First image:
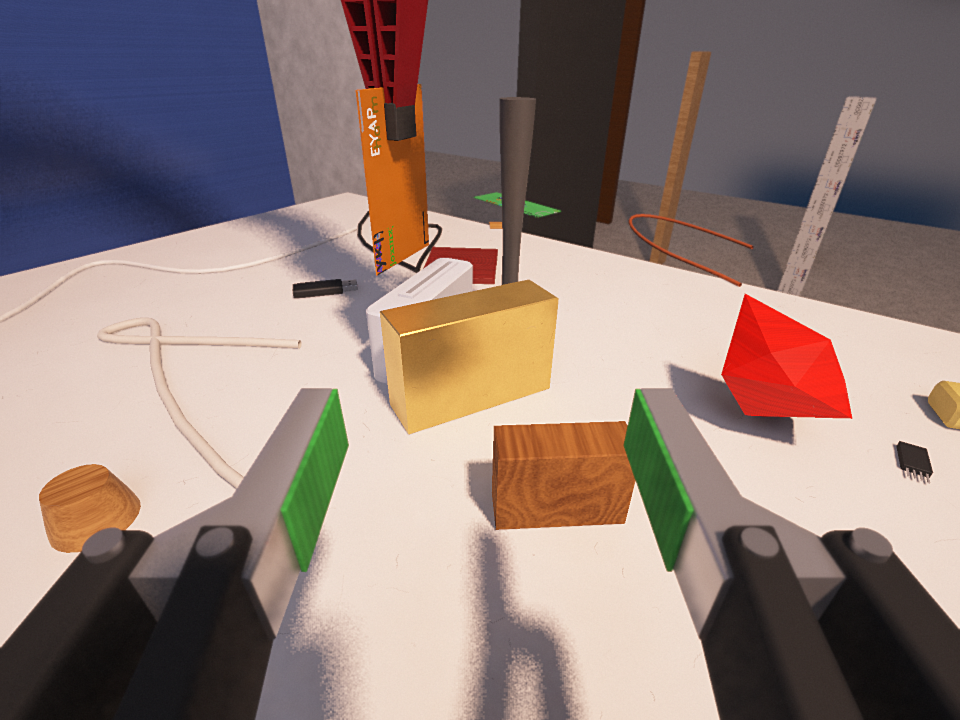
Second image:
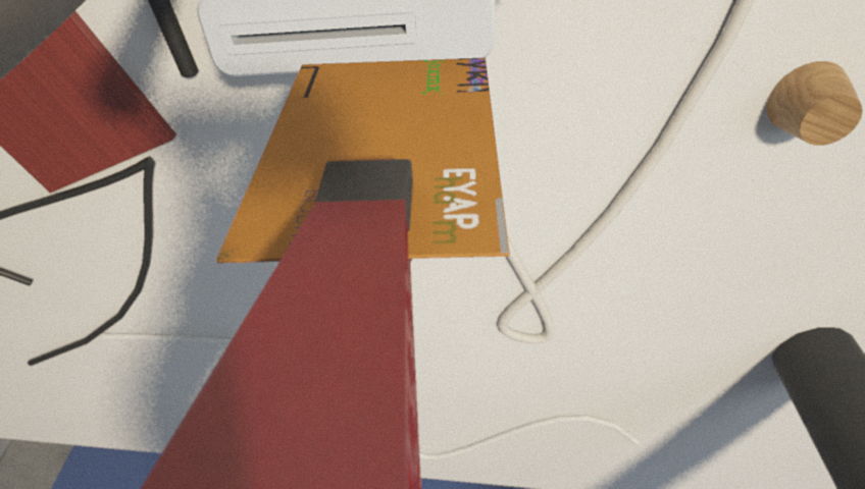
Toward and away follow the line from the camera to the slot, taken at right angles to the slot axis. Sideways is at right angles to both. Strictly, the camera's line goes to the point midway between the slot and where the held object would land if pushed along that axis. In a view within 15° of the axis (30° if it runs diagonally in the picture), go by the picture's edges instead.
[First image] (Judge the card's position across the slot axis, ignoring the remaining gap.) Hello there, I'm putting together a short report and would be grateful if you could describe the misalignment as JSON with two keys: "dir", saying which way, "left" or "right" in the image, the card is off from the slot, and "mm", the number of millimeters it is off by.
{"dir": "left", "mm": 14.8}
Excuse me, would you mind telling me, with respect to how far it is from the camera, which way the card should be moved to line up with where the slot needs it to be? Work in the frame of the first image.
Farther from the camera
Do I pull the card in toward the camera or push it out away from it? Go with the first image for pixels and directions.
Push it out away from the camera, 20.3 mm.
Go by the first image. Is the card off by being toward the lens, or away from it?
Toward the lens, 20.3 mm.
